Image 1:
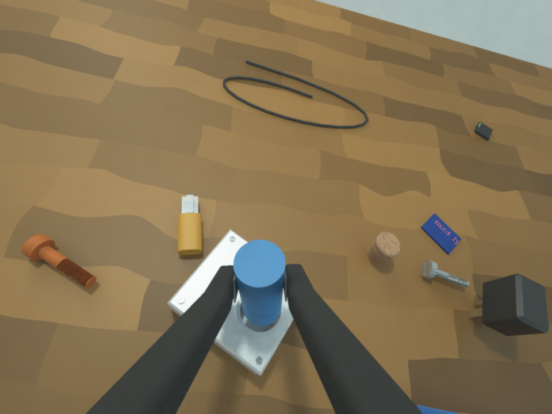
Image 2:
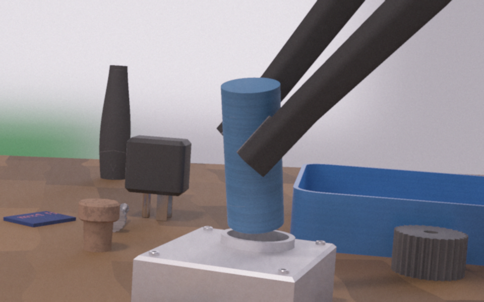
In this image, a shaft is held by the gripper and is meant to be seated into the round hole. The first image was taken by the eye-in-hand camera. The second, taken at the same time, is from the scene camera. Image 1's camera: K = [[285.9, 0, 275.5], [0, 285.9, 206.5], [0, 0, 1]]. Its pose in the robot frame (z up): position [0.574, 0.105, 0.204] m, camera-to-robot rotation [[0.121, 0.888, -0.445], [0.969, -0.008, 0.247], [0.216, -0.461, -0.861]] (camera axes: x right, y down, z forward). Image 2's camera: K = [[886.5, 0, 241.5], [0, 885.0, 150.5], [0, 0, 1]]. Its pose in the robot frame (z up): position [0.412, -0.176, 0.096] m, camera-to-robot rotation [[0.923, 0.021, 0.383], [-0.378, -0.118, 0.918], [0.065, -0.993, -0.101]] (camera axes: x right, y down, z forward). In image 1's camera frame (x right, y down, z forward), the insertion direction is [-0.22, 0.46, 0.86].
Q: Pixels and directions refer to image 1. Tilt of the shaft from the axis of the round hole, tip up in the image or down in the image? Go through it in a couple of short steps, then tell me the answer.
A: Tip at (262,305)
50 mm back along its center line: (259,268)
If it were straight, that would be at (282,286)
The difference has a component of 18.7 px up in the image
At about 2.3 px/mm, that's 18.7 / 2.3 = 8.1 mm
Its back end leans asin(8.1 / 50) = 9° that way, so its tip points down in the image
So: down
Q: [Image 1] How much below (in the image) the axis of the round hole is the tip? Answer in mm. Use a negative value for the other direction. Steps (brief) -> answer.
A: Tip at (262,305), round hole at (260,309)
Gap along the axis ≈ 5.2 mm
Pushed straight in, it lands at (260,307)
Its miss has a component of 2.2 px up in the image
Scale that way ≈ 1.77 px/mm
Offset = 2.2 / 1.77 = 1.2 mm
So: -1.2
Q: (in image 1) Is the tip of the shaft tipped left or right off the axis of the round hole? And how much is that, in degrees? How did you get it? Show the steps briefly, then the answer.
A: Tip at (262,305)
50 mm back along its center line: (259,268)
If it were straight, that would be at (282,286)
The difference has a component of 22.4 px left
At about 2.26 px/mm, that's 22.4 / 2.26 = 9.9 mm
Its back end leans asin(9.9 / 50) = 11° that way, so its tip points right
So: 11° right
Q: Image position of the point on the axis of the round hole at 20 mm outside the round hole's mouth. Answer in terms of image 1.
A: (267,303)
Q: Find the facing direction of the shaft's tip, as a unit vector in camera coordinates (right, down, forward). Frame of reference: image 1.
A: [-0.02, 0.61, 0.79]
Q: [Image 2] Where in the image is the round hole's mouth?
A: (258,234)
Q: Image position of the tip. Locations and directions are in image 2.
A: (255,221)
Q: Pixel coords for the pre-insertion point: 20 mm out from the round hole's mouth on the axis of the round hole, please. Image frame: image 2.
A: (261,184)
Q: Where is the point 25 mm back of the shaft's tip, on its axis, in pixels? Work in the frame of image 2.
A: (253,162)
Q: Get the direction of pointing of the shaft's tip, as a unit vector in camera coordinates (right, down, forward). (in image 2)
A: [0.04, 0.94, 0.33]
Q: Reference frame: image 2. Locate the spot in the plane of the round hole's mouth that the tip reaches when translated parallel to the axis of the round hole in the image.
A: (255,234)
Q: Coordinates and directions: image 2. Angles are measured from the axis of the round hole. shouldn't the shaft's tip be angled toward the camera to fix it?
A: yes
